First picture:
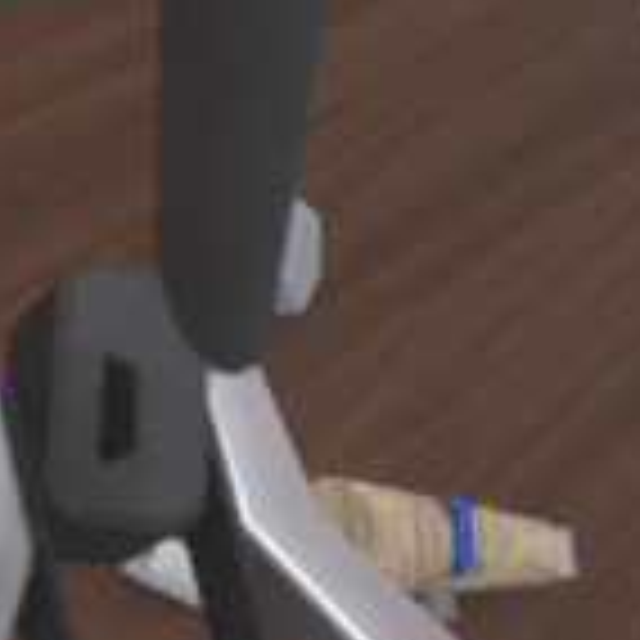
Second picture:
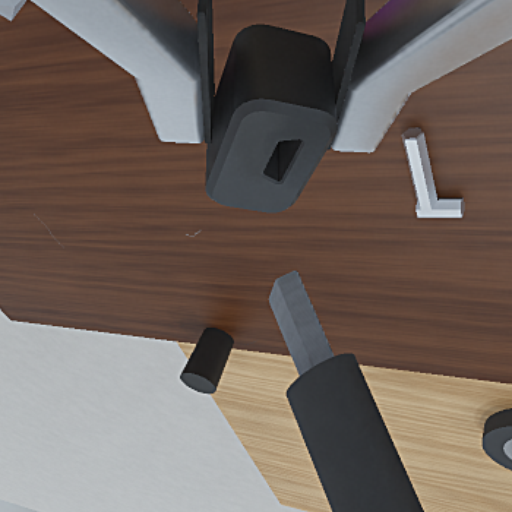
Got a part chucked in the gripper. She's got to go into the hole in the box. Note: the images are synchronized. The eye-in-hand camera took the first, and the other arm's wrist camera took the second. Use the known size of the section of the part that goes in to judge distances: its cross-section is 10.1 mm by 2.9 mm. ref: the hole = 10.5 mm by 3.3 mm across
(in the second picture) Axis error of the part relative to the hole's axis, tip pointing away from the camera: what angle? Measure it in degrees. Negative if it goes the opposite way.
-9
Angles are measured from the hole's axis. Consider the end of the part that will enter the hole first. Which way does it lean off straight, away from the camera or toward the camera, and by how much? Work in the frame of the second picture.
Toward the camera, 9°
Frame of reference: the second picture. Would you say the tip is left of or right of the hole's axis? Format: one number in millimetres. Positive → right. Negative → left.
-1
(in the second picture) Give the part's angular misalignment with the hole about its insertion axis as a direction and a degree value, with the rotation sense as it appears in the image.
anticlockwise 11 deg
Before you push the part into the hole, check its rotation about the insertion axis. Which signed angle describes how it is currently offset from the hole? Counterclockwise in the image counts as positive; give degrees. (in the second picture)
+11°
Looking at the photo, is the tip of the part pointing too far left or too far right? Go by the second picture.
It's pointing too far left.
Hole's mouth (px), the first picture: (120, 408)
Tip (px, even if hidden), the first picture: (209, 322)
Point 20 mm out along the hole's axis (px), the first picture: (205, 343)
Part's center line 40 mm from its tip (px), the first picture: (229, 98)
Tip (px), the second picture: (281, 286)
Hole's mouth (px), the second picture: (280, 161)
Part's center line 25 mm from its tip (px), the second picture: (354, 461)
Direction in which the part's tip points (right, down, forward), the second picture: [-0.36, -0.87, 0.34]
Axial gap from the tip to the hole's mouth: 21 mm
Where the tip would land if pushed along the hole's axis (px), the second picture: (277, 168)
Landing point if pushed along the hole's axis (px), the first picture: (121, 391)
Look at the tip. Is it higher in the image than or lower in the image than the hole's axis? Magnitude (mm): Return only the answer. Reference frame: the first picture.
Higher, 2 mm
